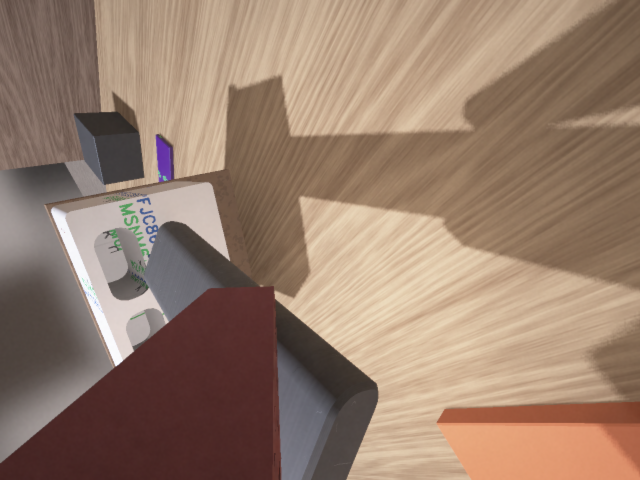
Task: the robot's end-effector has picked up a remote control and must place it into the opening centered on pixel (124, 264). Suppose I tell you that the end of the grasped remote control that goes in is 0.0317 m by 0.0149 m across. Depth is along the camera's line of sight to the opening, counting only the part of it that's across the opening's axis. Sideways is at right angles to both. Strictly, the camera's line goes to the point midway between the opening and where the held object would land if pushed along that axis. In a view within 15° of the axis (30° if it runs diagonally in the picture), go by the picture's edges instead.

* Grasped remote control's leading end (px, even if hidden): [167, 253]
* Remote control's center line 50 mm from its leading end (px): [207, 302]
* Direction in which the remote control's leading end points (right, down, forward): [-0.63, -0.30, 0.72]
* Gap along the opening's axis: 7 mm
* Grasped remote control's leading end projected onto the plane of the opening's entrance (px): [162, 251]
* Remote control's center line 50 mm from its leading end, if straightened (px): [224, 277]

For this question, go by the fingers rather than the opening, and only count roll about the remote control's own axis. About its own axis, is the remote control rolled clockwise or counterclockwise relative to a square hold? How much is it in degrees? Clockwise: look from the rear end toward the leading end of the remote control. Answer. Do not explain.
Clockwise, 28.8°

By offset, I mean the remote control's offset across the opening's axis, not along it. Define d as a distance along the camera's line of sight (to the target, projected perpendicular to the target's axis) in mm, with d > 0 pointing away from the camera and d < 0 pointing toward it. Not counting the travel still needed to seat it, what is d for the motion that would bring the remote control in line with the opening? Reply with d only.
-11

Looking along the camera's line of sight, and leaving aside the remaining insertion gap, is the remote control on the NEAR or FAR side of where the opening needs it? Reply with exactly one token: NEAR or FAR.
FAR

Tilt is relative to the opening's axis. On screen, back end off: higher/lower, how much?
Lower, 11.3°

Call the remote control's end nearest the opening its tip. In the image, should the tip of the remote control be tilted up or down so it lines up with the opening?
down

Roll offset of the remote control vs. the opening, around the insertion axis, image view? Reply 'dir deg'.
cw 29.1

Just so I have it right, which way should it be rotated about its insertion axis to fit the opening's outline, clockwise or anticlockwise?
Anticlockwise

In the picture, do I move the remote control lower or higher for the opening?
Move it lower in the picture.

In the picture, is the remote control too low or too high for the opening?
It's too high in the picture.
